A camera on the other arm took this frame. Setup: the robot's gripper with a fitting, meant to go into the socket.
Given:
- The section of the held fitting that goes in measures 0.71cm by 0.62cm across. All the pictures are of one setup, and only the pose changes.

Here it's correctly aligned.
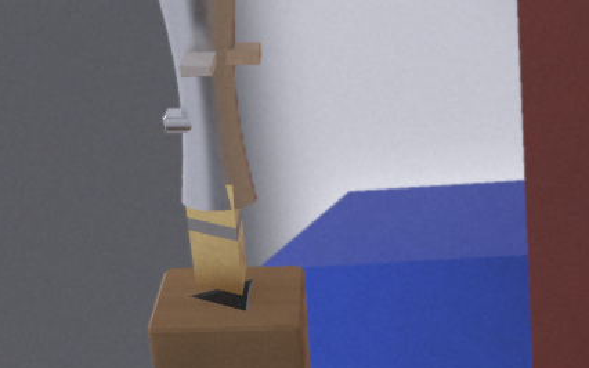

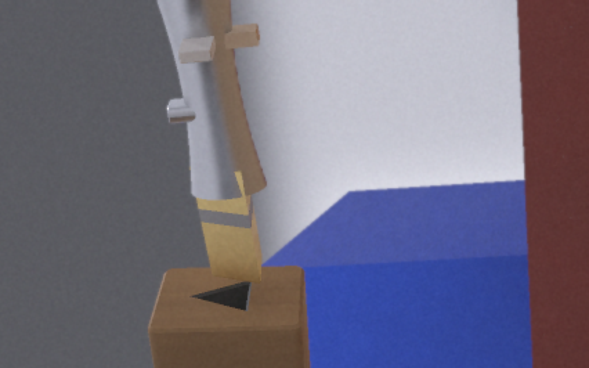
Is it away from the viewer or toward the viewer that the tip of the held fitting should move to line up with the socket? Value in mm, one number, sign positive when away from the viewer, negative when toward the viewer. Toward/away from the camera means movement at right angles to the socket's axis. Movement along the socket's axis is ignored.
1

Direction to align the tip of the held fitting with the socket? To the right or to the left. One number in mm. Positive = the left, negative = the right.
2

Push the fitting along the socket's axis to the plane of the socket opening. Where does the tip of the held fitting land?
(247, 297)

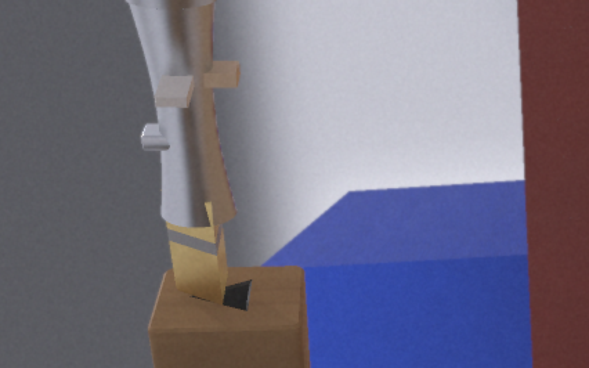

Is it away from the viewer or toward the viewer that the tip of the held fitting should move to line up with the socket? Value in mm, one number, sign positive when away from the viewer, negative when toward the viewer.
-1

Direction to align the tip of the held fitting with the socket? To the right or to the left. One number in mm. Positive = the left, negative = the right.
-2

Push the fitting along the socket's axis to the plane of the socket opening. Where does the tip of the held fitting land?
(209, 294)

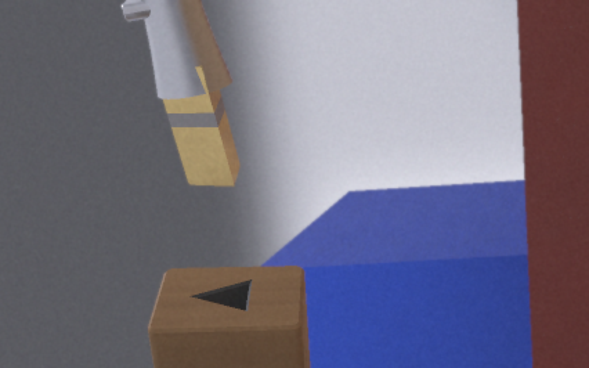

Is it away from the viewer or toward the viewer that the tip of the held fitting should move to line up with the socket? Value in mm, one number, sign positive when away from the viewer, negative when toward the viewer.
-4

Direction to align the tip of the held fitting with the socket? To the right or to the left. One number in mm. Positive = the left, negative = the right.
0

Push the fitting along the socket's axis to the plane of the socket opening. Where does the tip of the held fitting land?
(232, 281)

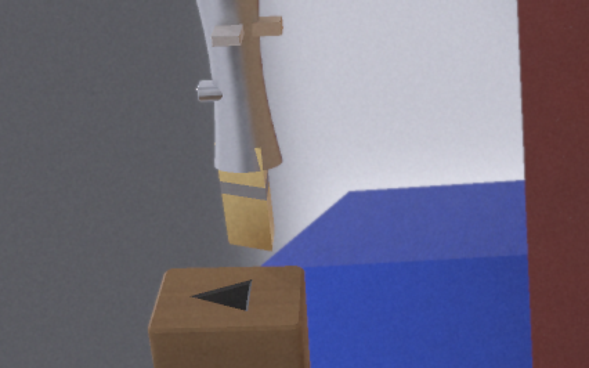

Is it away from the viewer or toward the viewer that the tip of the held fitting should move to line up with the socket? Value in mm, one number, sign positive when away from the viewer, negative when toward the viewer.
-13

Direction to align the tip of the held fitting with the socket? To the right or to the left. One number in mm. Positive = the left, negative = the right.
4

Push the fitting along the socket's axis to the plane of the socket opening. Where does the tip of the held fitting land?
(259, 250)

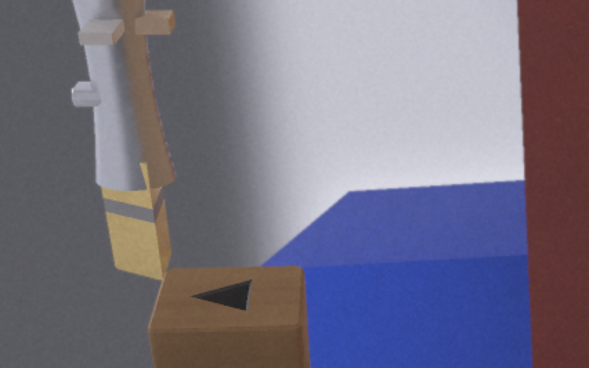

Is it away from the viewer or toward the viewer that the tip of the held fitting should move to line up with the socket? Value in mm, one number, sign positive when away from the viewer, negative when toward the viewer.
3

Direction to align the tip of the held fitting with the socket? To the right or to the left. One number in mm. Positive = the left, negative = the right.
-9

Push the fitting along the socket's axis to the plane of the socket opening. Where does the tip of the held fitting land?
(157, 313)

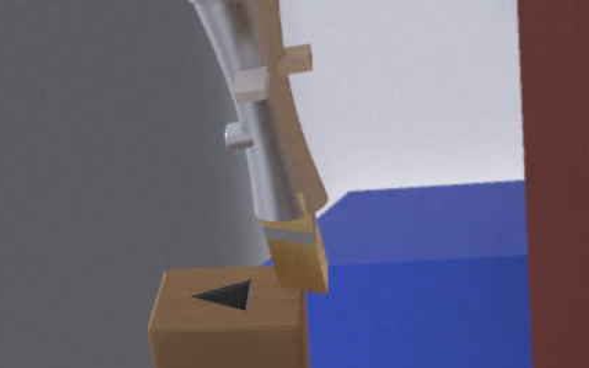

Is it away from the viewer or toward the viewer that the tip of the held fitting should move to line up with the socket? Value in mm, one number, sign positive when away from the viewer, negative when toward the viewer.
2

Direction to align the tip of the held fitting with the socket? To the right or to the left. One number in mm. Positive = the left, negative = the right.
10

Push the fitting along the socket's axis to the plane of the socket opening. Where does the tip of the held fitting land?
(312, 298)

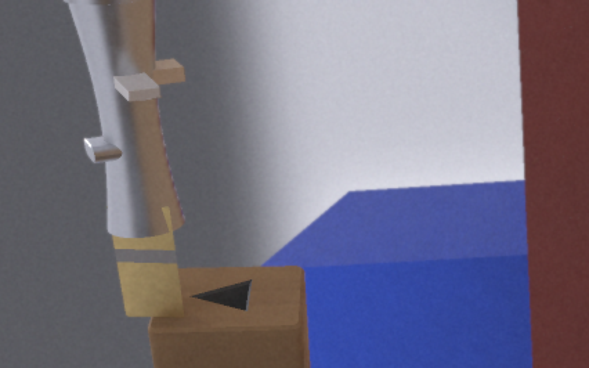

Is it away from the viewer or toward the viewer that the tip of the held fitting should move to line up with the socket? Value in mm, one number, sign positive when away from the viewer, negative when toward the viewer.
3

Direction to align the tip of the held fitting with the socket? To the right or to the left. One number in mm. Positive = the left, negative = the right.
-9

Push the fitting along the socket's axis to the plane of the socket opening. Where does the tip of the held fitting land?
(160, 312)
